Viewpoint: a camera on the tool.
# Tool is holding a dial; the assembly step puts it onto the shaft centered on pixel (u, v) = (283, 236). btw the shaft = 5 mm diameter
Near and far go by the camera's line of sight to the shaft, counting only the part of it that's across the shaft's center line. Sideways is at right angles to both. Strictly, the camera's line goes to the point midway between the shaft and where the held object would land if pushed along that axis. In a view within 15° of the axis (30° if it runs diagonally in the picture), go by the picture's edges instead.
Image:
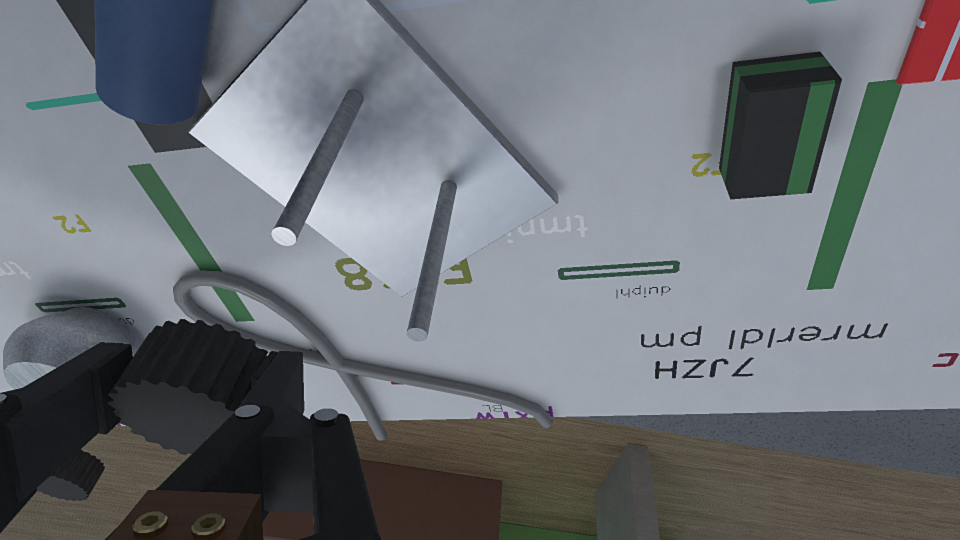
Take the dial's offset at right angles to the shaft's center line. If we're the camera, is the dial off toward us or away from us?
away from us
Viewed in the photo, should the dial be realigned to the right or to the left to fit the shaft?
Right
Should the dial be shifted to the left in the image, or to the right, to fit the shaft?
It should be shifted to the right.
